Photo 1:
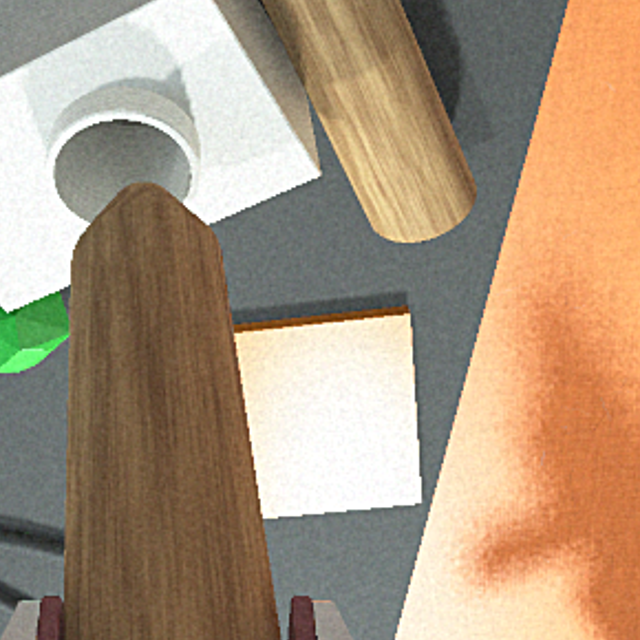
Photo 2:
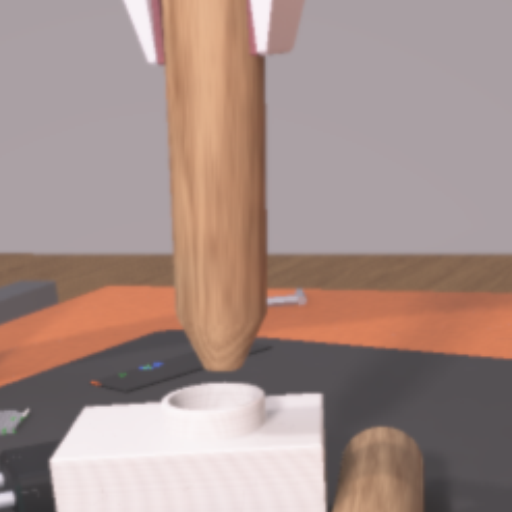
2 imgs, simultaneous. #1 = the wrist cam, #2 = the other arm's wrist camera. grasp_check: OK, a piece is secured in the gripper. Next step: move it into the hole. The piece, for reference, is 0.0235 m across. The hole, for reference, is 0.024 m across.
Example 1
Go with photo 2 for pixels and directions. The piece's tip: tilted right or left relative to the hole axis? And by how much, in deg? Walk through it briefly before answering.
Tip at [223, 365]
50 mm back along its center line: [217, 165]
If it were straight, that would be at [206, 165]
The difference has a component of 11.2 px right
At about 4.13 px/mm, that's 11.2 / 4.13 = 2.7 mm
Its rear end leans asin(2.7 / 50) = 3° that way, so its tip points left
So: 3 degrees left
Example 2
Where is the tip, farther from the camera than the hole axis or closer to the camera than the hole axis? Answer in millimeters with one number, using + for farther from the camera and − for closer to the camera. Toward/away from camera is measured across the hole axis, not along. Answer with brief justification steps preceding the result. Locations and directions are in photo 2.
Photo 2: tip at [223, 365], hole at [212, 396]
Photo 1: tip at [143, 205], hole at [122, 176]
Let g be the gap along the axis, d the offset away from photo 2's camera, and s the offset to the right in photo 2
s ≈ 3.4 mm
In photo 2 it looks 7.7 mm out along the axis: 0.96 g + 0.27 d = 7.7
In photo 1 it looks 4.5 mm out along the axis: 0.61 g - 0.61 d - 0.51 s = 4.5
Solving: g = 8.5 mm, d = -1.7 mm
So: -1.7
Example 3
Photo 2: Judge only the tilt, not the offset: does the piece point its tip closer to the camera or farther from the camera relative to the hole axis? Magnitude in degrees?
2 degrees farther
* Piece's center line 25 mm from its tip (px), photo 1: [150, 313]
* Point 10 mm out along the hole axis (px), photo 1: [119, 213]
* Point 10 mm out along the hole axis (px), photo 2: [209, 359]
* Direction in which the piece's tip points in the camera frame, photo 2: [0.04, 0.91, 0.42]
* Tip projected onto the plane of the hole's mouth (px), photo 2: [225, 397]
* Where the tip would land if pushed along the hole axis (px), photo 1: [144, 174]
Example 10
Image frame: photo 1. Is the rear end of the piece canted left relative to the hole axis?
No
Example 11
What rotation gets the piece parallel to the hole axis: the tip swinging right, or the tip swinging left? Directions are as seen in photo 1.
Right
